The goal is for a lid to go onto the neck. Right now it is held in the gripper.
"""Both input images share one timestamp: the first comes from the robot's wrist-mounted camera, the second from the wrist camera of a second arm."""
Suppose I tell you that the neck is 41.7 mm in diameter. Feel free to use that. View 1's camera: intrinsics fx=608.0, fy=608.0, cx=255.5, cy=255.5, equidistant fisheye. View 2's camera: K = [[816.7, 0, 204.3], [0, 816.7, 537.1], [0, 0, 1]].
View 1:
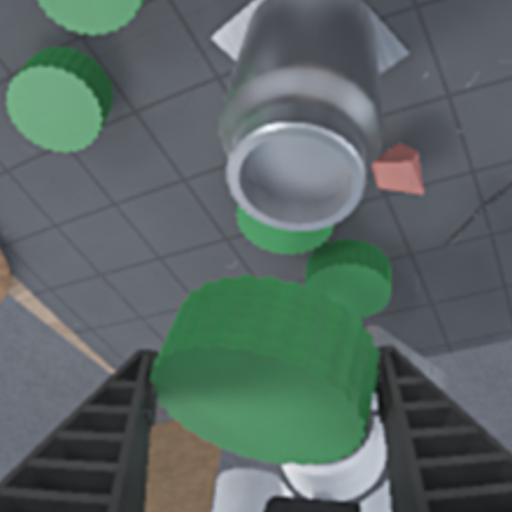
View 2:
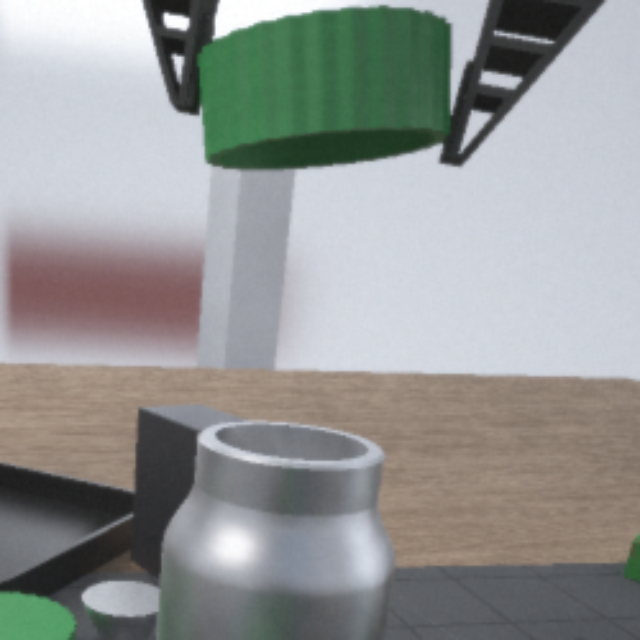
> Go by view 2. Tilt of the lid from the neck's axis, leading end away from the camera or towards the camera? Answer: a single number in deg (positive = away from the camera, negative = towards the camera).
-2

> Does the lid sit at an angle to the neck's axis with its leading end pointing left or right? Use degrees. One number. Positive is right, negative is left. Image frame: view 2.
9

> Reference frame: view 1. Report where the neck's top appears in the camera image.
(295, 182)

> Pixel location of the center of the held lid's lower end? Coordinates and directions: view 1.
(276, 347)

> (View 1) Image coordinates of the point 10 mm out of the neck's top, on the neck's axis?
(293, 205)

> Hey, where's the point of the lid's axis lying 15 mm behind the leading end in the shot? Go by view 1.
(259, 401)

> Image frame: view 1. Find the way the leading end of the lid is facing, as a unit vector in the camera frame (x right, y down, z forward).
[0.27, -0.70, 0.66]

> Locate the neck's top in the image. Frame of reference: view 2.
(291, 440)

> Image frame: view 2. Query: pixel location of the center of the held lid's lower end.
(324, 151)

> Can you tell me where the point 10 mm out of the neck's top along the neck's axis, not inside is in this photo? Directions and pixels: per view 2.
(296, 396)

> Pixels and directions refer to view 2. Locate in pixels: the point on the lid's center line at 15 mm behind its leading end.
(322, 66)

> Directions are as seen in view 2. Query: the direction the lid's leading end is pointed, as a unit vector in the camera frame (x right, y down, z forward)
[0.07, 0.95, 0.29]

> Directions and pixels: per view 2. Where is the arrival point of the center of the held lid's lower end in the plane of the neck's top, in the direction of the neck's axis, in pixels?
(291, 440)

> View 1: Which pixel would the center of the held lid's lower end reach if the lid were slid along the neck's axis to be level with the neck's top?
(295, 182)
